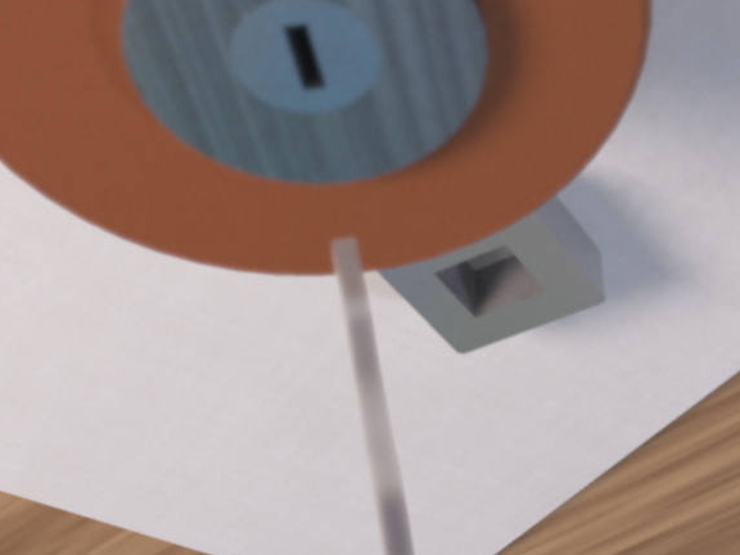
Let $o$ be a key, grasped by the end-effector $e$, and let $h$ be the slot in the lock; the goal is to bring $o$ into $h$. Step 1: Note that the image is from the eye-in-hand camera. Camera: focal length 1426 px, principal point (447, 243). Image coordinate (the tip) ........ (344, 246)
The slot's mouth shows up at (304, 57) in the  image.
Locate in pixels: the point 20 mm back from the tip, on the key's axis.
(384, 475)

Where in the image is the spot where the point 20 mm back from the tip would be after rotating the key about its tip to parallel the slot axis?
(329, 463)

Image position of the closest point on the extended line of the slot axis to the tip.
(286, 236)

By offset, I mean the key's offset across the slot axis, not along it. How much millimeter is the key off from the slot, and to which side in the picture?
5 mm to the right

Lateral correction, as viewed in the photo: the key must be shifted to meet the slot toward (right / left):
Left

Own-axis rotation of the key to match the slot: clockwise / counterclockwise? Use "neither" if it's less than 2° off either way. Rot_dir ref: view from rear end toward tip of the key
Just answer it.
counterclockwise

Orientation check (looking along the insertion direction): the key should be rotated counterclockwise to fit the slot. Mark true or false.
True

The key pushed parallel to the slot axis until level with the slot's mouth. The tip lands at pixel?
(356, 68)

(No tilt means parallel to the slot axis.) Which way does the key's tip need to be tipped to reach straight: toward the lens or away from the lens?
Away from the lens, by 5°.

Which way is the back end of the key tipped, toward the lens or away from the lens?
Away from the lens

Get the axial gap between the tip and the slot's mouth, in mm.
21 mm

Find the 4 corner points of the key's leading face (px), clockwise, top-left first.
(332, 240), (355, 237), (356, 253), (333, 256)

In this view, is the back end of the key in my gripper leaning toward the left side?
No

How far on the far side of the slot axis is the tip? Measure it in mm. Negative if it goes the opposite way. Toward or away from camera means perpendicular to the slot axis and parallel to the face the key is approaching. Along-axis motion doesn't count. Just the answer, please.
1
